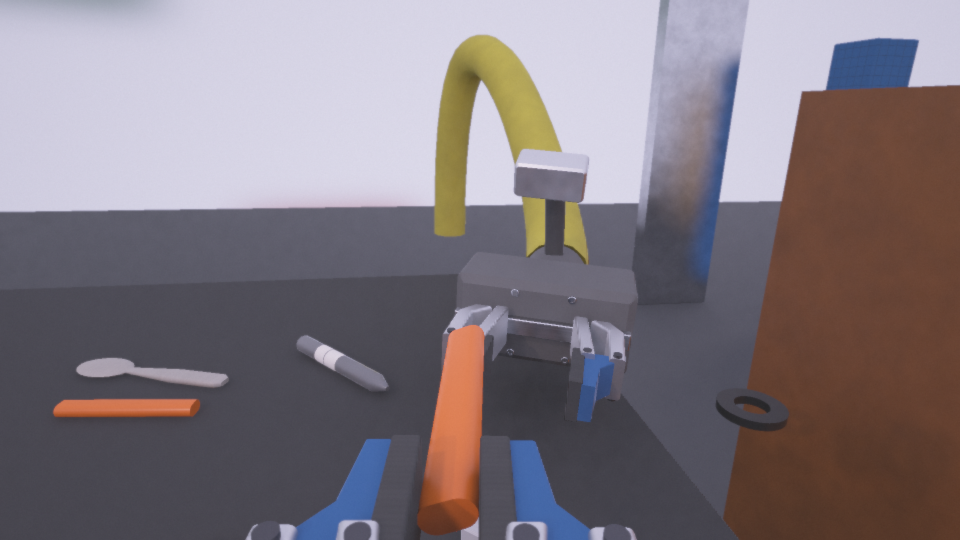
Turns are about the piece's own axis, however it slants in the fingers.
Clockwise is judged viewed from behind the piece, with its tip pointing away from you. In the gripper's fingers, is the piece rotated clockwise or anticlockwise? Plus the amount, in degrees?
20.2° anticlockwise
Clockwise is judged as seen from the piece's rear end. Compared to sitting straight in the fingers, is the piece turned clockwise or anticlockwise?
anticlockwise
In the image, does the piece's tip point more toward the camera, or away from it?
away
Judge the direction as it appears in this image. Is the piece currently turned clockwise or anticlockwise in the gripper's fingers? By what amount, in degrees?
20.2° anticlockwise
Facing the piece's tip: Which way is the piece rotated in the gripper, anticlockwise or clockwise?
clockwise
